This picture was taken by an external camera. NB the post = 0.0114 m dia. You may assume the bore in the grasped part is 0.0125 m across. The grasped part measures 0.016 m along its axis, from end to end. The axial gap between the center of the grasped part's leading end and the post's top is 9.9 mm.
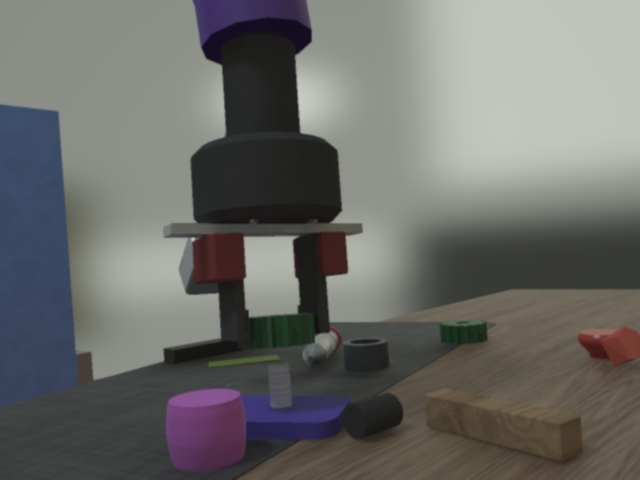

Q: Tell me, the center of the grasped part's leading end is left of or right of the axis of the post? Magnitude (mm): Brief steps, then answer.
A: Bottom at [277, 345], post at [278, 363]
Gap along the axis ≈ 9.9 mm
Pushed straight on, it lands at [278, 363]
Its miss has a component of 0.1 px right
Scale that way ≈ 1.88 px/mm
Offset = 0.1 / 1.88 = 0.1 mm
Final answer: right, 0.1 mm
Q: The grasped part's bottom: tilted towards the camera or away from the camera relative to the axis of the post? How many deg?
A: towards, 5°
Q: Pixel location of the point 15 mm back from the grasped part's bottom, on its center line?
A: [275, 317]
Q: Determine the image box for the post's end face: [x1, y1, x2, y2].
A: [270, 361, 286, 365]
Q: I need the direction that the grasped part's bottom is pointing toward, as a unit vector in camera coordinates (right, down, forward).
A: [0.07, 0.99, -0.08]
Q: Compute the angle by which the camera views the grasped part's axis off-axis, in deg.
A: 86°
